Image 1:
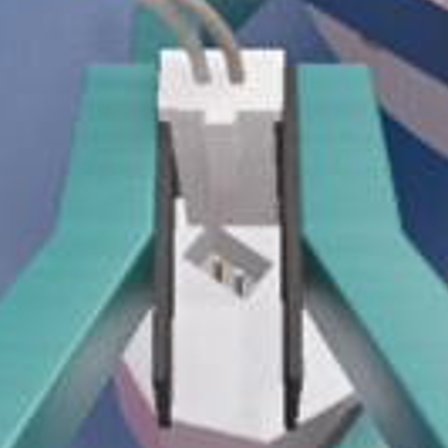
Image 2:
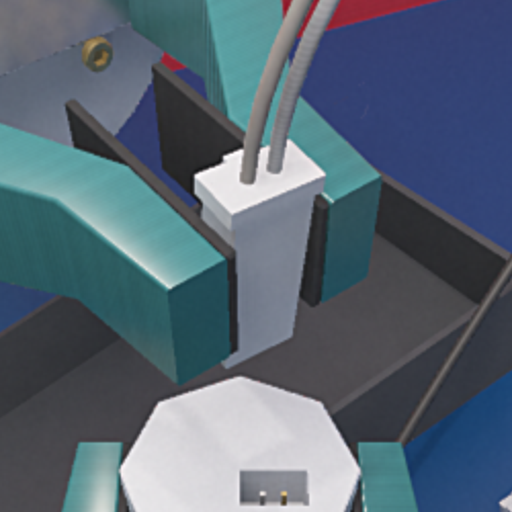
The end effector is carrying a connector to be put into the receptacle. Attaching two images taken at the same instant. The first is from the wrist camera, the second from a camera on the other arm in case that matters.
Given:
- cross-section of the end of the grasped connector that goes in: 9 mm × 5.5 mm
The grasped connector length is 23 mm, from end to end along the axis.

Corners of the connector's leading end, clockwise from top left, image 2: [198, 338], [263, 307], [291, 338], [226, 370]
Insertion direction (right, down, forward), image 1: [0.03, 0.51, 0.86]
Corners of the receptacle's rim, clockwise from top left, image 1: [210, 220], [275, 263], [245, 301], [180, 256]
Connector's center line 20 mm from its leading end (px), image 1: [222, 95]

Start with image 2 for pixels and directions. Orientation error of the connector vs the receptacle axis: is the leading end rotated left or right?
Left

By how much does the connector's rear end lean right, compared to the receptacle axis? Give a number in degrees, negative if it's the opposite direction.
+3
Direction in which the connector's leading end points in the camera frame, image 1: [0.07, 0.54, 0.84]

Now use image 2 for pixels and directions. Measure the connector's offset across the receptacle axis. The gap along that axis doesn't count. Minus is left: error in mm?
-4.1 mm

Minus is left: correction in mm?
4.1 mm

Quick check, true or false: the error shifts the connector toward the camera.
False
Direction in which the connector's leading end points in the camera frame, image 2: [-0.06, 0.54, 0.84]
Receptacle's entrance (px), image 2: [273, 487]
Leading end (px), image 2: [245, 338]
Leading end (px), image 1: [234, 203]
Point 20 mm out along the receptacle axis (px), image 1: [226, 181]

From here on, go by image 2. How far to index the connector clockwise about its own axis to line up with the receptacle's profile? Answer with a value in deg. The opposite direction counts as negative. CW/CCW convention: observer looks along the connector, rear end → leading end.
+34

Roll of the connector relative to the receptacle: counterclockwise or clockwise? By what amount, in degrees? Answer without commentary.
Counterclockwise, 34 degrees
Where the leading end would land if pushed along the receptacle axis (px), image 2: [244, 463]
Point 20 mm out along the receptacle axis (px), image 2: [279, 397]
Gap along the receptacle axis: 25.9 mm
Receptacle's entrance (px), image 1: [227, 260]
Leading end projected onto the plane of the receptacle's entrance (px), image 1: [235, 304]

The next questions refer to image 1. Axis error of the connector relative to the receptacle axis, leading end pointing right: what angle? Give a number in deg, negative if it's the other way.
+3
